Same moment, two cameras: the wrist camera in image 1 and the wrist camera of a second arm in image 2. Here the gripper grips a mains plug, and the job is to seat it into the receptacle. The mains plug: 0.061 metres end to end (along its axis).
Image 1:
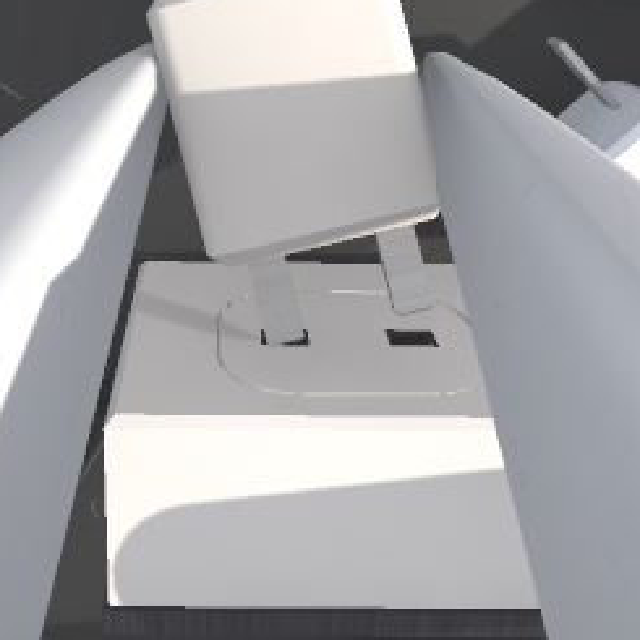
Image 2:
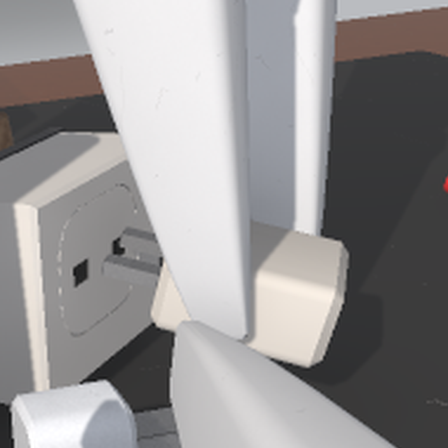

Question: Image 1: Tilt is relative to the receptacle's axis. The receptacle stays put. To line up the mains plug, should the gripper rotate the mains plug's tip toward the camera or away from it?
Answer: Rotate the tip 12° away from the camera.

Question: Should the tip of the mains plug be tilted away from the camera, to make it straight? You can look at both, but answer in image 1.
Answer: Yes

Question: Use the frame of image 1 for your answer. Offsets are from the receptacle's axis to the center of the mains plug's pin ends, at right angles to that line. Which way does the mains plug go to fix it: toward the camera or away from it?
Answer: Away from the camera, 3.4 mm.

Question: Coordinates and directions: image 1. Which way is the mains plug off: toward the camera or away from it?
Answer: Toward the camera, 3.4 mm.

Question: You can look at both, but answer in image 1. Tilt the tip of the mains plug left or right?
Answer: Left

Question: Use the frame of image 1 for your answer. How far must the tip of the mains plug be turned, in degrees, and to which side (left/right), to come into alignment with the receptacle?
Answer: 17 degrees, left

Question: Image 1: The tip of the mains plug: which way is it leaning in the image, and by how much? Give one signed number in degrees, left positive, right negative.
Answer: -17°
